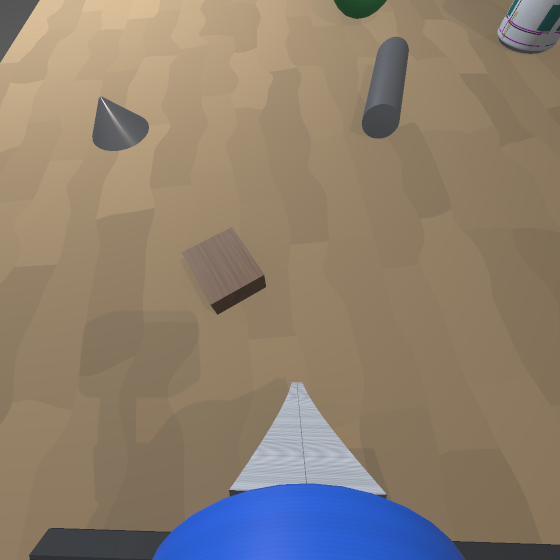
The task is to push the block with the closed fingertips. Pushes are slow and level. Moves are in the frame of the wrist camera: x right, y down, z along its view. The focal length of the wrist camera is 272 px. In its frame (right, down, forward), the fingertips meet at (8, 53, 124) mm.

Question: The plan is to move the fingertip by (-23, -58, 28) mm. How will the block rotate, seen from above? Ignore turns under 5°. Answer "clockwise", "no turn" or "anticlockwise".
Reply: anticlockwise

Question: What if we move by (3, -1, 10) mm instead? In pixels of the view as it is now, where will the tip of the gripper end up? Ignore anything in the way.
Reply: (300, 385)
